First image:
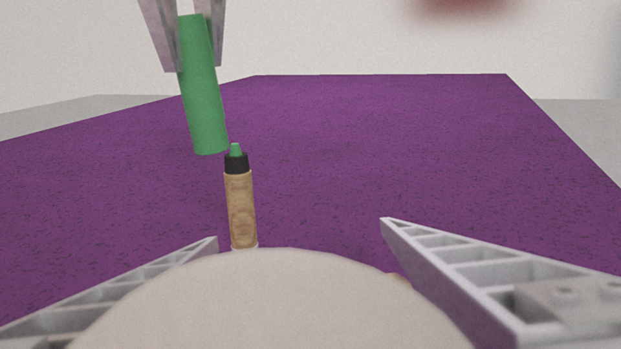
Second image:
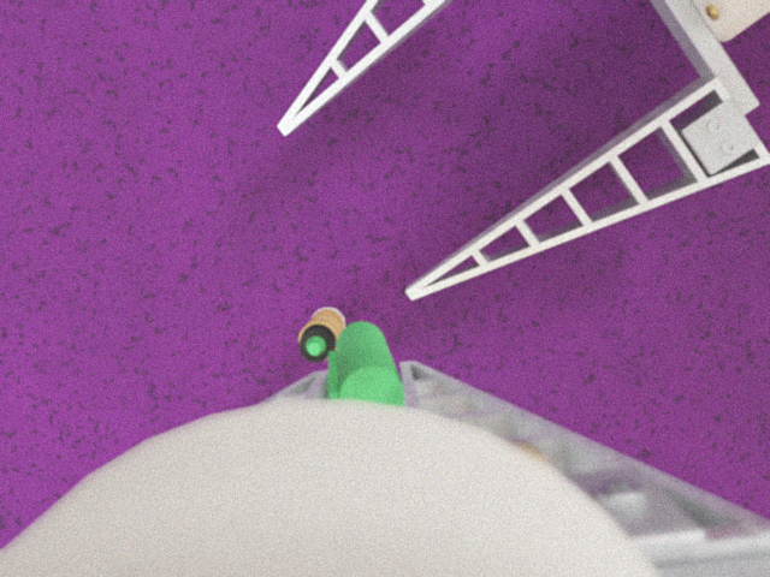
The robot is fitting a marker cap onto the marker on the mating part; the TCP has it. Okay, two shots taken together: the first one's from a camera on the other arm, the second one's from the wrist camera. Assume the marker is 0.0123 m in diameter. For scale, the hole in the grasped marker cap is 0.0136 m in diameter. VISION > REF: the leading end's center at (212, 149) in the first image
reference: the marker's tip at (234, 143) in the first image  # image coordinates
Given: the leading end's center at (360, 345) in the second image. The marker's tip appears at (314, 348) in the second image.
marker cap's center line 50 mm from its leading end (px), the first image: (186, 32)
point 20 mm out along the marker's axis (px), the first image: (230, 101)
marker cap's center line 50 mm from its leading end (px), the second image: (370, 390)
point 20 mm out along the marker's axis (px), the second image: (307, 360)
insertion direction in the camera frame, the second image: [0.00, -0.07, 1.00]
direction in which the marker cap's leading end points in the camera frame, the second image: [-0.08, -0.13, 0.99]
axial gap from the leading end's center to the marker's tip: 0.9 mm
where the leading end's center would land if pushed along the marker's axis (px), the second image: (361, 345)
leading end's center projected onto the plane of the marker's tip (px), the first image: (212, 151)
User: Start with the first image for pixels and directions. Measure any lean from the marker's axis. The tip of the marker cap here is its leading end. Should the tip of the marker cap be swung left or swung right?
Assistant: It should be swung left.
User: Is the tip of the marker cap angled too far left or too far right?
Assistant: Too far right
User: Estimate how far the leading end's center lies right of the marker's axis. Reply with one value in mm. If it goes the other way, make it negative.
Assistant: -10.3
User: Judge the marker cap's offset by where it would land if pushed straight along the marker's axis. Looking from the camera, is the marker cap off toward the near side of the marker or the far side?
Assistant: Near side
